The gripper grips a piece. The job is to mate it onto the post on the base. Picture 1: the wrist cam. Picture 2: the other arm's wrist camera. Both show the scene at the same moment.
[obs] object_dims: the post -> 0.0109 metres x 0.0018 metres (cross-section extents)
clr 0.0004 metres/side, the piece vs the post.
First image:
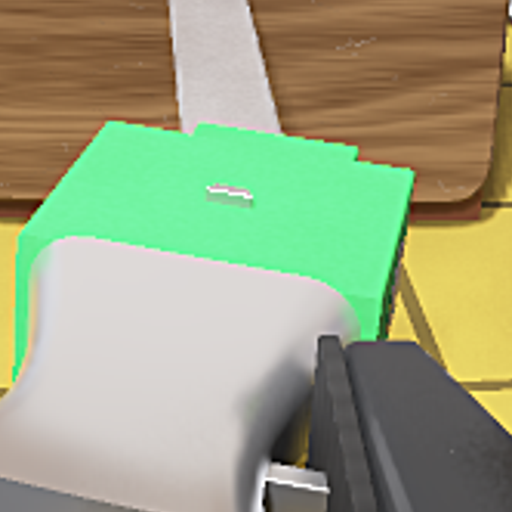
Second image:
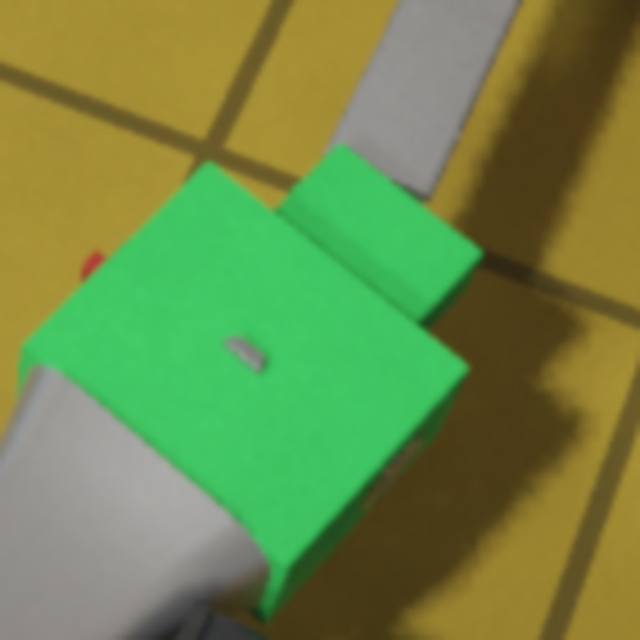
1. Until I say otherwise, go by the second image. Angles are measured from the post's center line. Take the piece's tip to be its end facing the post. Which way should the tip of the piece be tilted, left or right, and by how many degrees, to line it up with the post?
Left, 17 degrees

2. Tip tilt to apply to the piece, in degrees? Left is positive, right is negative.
+17°

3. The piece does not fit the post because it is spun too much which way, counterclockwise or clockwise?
clockwise

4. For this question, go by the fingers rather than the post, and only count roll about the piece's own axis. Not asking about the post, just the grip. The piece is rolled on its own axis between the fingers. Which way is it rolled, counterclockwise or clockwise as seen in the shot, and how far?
Clockwise, 2°

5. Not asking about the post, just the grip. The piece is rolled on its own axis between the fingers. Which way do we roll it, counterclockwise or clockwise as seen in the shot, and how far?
Counterclockwise, 2°

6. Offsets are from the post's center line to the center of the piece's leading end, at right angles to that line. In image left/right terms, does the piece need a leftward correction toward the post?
Yes

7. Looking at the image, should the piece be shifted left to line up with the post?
Yes

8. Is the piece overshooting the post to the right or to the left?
right
